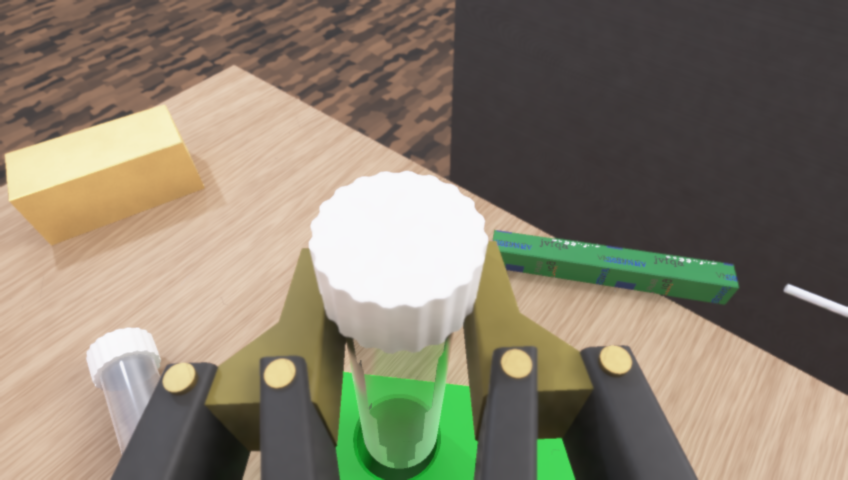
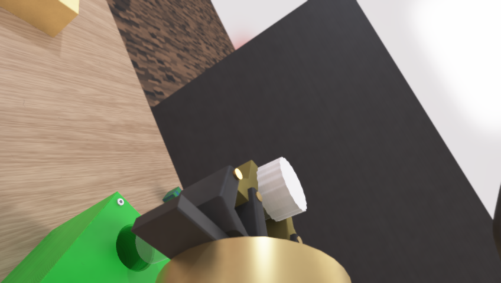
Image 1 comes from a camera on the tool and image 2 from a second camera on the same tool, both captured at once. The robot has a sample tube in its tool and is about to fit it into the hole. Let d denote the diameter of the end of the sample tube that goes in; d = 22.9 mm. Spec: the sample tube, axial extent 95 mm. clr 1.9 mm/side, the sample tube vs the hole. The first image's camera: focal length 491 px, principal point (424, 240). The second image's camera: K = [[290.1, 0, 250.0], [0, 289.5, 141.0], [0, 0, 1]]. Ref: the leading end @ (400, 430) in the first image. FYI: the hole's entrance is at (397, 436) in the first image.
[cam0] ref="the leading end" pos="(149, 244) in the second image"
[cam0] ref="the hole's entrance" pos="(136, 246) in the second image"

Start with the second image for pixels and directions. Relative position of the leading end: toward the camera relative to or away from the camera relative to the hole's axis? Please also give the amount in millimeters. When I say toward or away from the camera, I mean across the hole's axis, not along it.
0 mm
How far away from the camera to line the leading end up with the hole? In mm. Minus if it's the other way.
0
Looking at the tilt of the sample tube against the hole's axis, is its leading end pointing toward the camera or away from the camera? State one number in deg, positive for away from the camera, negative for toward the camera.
-1.7
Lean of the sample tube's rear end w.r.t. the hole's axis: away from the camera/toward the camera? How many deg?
away, 1.7 deg
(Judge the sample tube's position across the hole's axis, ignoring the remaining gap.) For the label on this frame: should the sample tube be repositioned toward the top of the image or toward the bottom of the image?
Top
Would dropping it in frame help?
No
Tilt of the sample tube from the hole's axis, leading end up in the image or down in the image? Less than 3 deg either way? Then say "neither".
neither
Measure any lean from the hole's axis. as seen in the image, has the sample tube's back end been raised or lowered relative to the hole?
it's been lowered.
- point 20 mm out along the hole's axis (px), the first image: (393, 414)
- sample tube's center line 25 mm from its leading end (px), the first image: (400, 399)
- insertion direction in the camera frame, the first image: [0.02, 0.64, 0.77]
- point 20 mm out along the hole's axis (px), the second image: (160, 235)
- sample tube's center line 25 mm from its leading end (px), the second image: (182, 230)
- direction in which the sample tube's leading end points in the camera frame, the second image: [-0.86, 0.42, 0.30]
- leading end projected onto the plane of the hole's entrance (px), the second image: (137, 250)
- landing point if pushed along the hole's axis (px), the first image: (402, 440)
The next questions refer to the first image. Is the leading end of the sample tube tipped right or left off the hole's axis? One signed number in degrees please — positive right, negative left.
-2.8
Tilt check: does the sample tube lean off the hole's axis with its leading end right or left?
left
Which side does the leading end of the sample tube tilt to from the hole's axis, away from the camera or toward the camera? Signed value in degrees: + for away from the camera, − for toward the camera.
+0.7
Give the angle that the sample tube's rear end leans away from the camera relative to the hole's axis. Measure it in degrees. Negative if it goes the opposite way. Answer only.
-0.7
